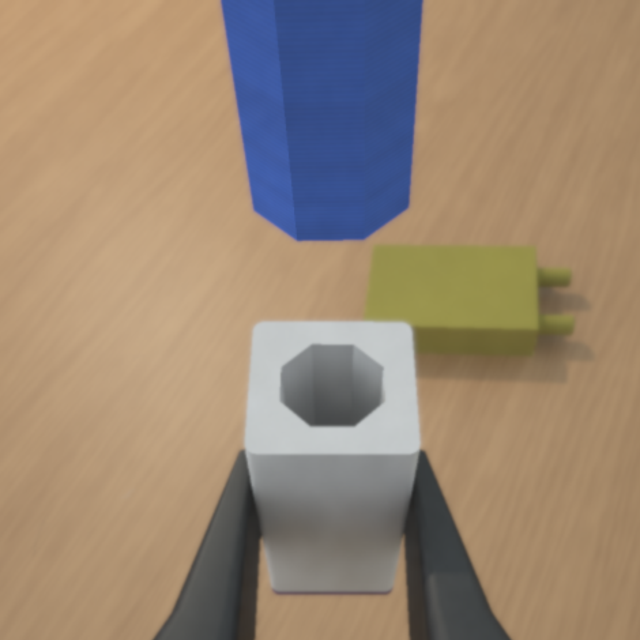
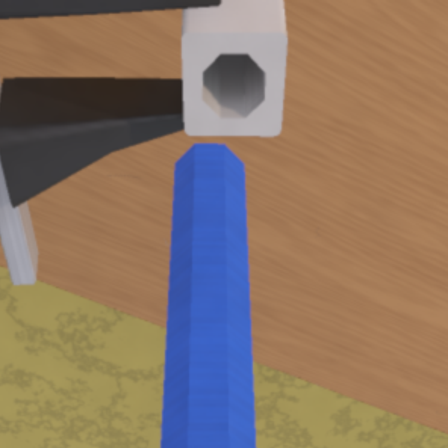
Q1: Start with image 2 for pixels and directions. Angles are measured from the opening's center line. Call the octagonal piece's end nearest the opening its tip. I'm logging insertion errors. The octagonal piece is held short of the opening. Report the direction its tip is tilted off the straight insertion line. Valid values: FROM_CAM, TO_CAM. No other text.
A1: FROM_CAM
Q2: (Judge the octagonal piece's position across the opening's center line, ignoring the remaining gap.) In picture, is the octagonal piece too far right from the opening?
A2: No
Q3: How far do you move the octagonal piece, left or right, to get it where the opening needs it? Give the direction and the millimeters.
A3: 4.5 mm right
